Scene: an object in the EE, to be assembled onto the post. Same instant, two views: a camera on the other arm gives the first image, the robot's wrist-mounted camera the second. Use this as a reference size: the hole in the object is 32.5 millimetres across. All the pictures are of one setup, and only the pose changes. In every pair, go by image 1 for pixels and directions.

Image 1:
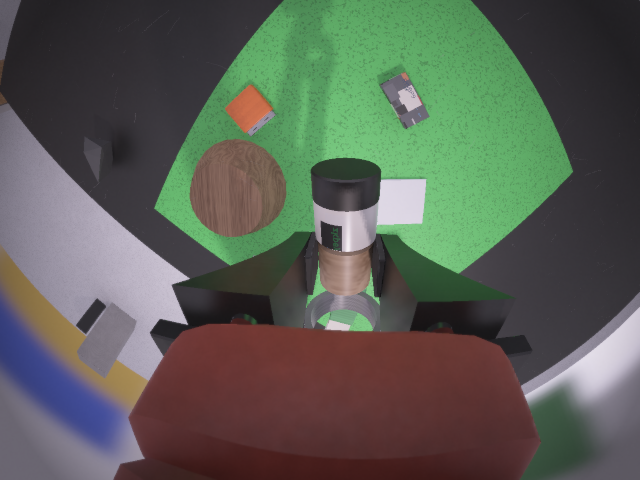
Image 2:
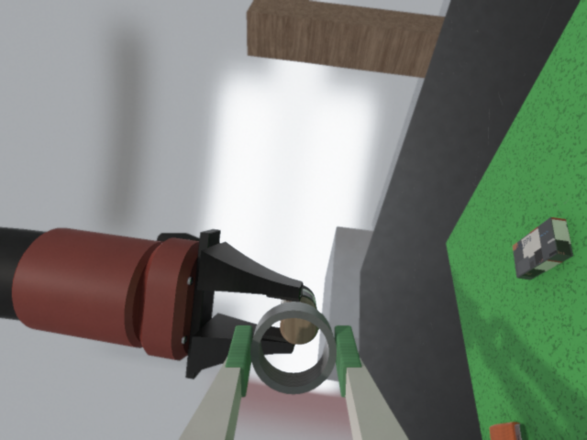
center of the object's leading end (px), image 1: (343, 315)
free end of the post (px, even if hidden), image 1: (344, 280)
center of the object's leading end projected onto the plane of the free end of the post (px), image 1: (344, 286)
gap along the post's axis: 21.2 mm

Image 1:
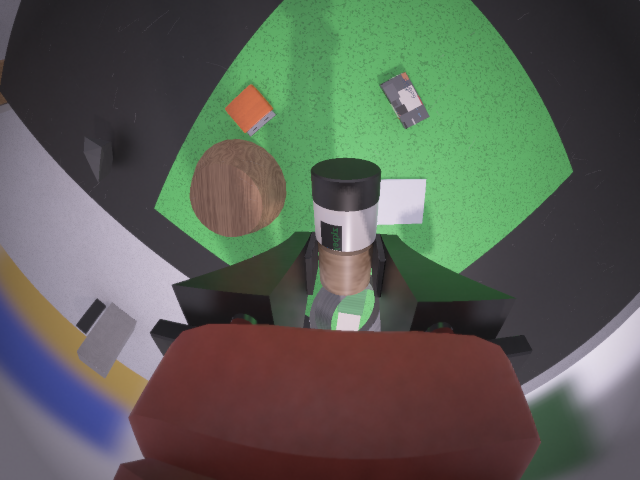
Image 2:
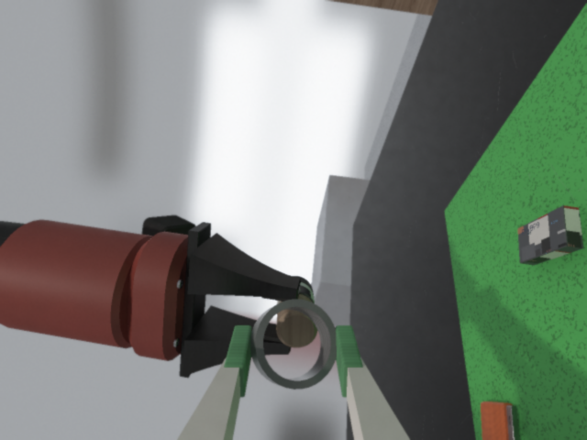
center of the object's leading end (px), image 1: (343, 305)
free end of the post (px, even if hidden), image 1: (344, 280)
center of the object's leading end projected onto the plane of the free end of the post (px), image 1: (343, 287)
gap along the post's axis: 12.5 mm

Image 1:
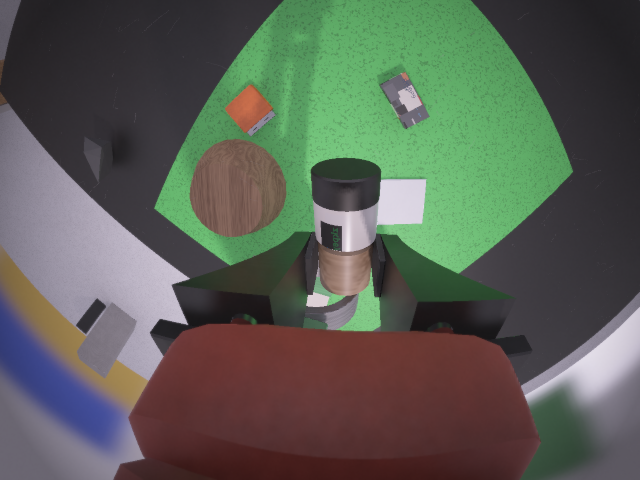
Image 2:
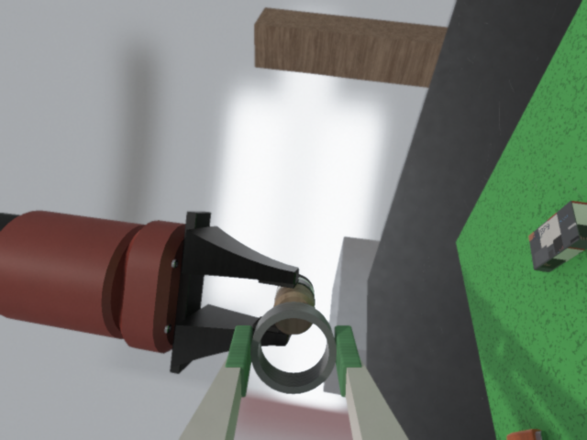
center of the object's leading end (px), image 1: (316, 279)
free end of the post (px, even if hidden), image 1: (344, 280)
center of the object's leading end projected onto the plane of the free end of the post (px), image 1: (316, 277)
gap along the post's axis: 0.9 mm
